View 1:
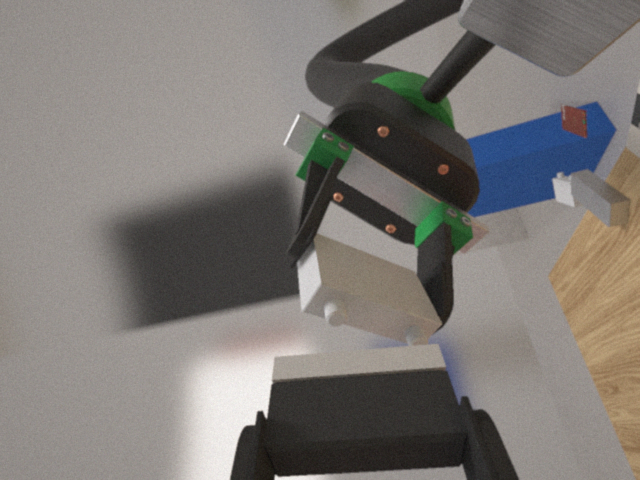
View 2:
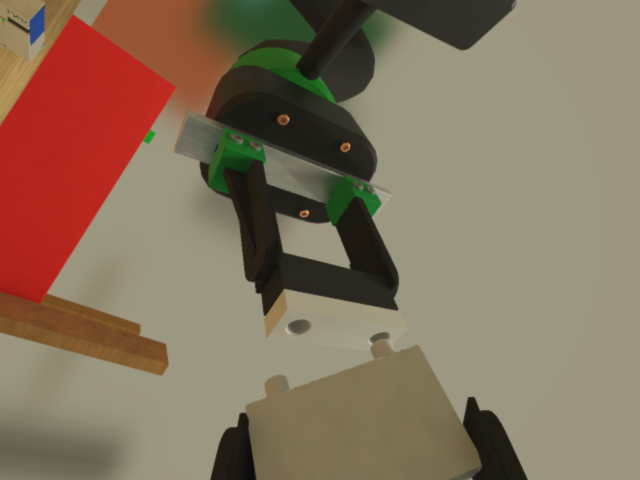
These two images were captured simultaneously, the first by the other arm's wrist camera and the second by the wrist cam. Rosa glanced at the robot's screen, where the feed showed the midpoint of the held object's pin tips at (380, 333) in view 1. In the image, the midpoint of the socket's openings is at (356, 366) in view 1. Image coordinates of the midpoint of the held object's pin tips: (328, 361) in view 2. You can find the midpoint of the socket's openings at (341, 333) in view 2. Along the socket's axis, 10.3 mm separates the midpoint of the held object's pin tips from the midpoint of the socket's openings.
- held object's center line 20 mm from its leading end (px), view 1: (365, 289)
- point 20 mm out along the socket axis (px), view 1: (351, 313)
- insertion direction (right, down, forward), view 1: [0.00, 0.54, -0.84]
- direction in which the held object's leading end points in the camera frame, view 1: [0.11, 0.52, -0.85]
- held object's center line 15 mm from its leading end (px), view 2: (348, 417)
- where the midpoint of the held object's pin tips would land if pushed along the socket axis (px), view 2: (320, 329)
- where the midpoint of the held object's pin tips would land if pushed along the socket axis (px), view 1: (385, 362)
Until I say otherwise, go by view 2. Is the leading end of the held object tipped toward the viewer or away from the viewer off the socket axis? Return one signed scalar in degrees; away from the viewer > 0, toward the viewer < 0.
-4.1
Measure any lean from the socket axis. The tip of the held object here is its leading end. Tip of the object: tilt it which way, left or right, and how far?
4.6° to the right
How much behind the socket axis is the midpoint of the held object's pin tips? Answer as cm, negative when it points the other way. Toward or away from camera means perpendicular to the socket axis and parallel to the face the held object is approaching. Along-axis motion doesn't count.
-0.56
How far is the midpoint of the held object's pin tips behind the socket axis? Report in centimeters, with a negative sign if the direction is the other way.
-0.56
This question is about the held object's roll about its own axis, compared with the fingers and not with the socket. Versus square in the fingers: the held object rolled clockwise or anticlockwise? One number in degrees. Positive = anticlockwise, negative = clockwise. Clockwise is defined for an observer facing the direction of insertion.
-1.9
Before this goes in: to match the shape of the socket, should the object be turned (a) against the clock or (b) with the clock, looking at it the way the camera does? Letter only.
b
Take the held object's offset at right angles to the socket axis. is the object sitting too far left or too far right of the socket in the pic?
too far left
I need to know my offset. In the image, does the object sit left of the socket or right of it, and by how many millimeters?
Left of it, 5.8 mm
